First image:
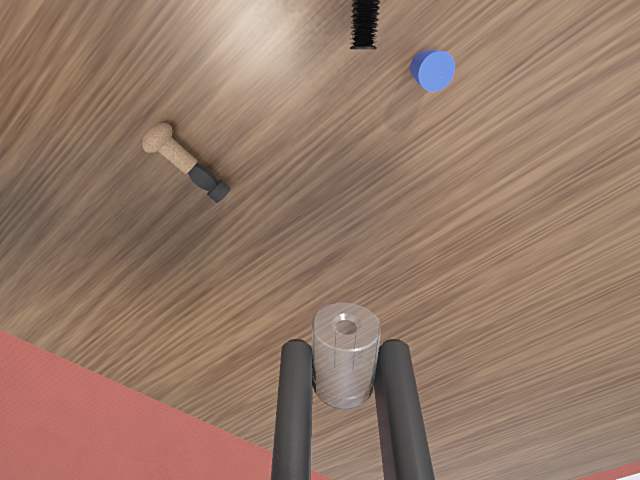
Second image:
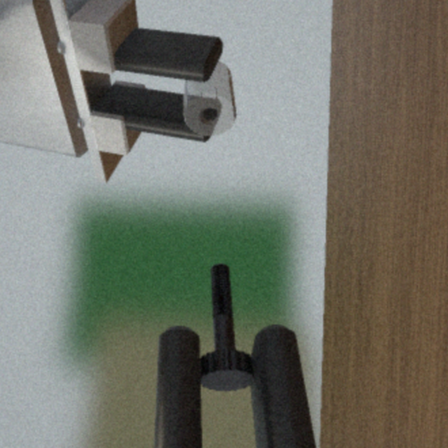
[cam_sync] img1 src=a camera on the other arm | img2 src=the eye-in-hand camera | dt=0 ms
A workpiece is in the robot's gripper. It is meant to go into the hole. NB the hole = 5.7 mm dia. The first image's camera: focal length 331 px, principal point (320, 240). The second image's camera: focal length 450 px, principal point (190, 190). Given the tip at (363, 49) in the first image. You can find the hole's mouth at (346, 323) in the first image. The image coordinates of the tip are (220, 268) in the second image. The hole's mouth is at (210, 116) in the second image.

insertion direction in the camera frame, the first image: [-0.01, 0.88, 0.48]
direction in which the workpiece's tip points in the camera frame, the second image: [-0.01, -0.72, 0.69]
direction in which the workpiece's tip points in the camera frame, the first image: [-0.01, 0.88, 0.48]
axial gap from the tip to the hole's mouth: 64.4 mm
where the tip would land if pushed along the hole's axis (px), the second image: (210, 116)
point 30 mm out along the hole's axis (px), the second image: (214, 174)
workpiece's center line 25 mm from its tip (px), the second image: (226, 364)
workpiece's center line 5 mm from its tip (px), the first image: (365, 15)
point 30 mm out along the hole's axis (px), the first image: (352, 224)
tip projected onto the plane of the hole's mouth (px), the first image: (346, 323)
